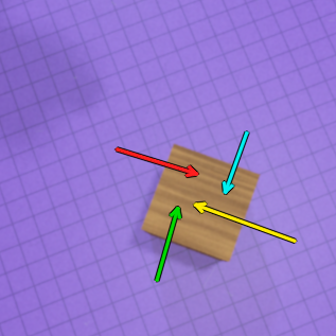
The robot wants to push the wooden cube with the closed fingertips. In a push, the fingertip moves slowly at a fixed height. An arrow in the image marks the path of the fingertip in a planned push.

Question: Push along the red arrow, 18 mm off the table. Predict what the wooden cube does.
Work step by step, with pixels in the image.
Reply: The push goes from (117, 149) to (196, 173).
In the image, it goes mostly right.
The center of mass is at (199, 207).
The push's line passes above the center of mass.
Pushing right, above the center of mass, turns it clockwise.
Answer: It slides, and turns clockwise by about 25° (seen from above).
